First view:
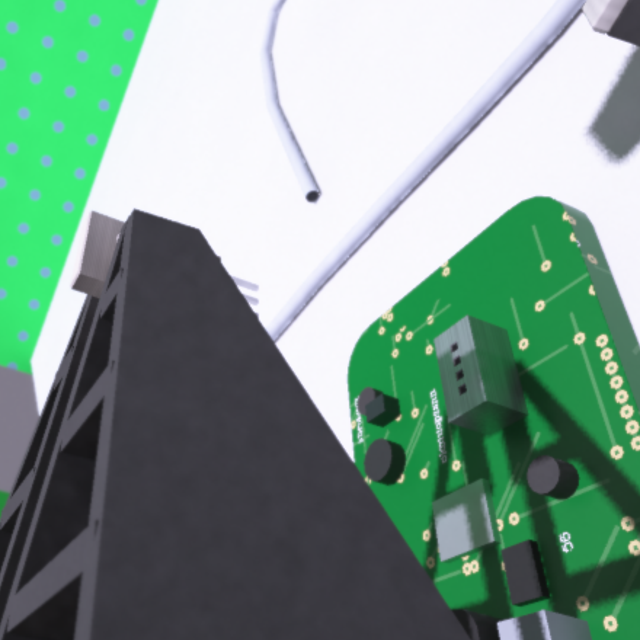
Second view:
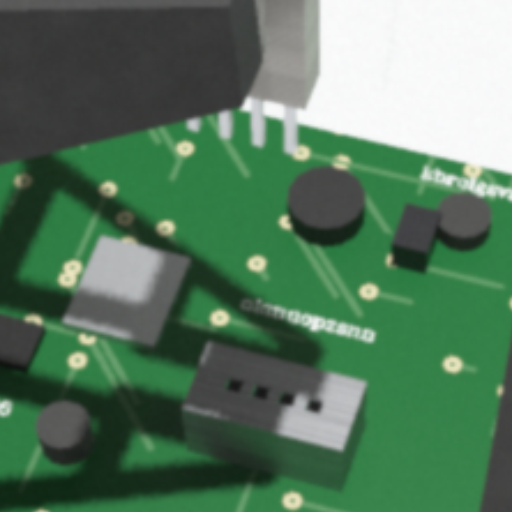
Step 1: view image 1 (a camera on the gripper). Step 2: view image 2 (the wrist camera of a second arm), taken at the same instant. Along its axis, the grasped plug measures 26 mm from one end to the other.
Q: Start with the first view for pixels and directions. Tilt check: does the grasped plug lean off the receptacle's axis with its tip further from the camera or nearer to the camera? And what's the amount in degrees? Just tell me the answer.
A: 0.0°

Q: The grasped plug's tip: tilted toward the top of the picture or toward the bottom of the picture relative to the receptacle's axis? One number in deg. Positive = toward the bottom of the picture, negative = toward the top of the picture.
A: 0.0

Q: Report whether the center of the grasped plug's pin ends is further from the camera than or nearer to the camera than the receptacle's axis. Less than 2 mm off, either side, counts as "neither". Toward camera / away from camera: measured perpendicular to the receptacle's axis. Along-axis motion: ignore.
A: neither

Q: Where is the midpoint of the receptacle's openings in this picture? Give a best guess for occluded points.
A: (458, 367)

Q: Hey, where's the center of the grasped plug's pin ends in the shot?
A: (257, 309)

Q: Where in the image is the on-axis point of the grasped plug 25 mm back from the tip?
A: (90, 251)

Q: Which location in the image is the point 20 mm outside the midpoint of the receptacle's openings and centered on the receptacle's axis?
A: (345, 328)

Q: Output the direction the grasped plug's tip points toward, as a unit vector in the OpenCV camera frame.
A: [0.92, 0.31, 0.24]

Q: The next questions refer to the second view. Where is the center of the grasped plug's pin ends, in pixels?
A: (243, 137)

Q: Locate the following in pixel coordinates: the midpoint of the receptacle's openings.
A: (274, 395)

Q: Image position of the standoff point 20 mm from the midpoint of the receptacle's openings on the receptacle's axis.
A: (267, 262)

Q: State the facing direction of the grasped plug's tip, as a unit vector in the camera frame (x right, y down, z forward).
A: [0.03, 0.45, 0.89]

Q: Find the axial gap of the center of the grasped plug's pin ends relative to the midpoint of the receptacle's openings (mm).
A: 34 mm

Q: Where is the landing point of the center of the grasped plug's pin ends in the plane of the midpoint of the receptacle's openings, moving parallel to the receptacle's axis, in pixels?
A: (258, 385)

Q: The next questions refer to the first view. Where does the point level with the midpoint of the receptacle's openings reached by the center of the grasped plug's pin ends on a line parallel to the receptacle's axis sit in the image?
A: (457, 378)
